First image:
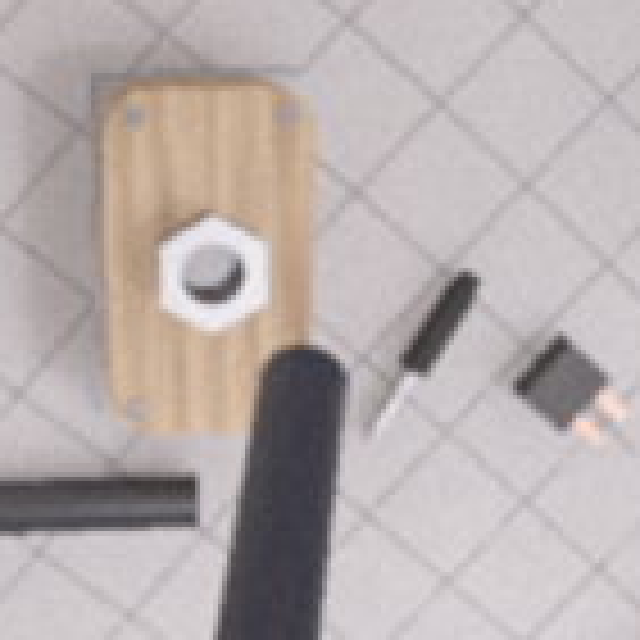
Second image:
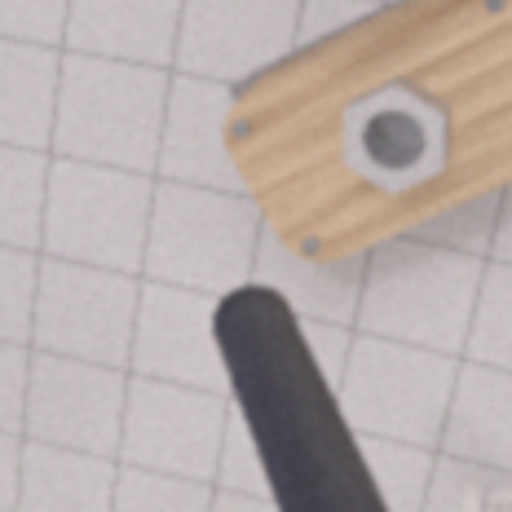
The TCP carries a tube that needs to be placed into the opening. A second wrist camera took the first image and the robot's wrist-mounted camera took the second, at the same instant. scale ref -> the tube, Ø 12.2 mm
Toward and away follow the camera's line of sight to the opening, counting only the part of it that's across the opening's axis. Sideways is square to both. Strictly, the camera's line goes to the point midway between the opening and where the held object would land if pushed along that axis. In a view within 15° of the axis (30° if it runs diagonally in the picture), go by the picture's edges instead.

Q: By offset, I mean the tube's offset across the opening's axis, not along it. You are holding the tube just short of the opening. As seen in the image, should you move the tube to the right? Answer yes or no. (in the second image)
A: Yes
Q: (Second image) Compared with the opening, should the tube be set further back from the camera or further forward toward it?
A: Further forward
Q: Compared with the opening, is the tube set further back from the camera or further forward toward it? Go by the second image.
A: Further back
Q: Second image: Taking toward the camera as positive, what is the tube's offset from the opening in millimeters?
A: -3.1 mm
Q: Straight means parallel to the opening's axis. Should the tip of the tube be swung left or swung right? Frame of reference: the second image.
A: It should be swung right.
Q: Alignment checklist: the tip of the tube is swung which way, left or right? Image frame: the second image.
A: left
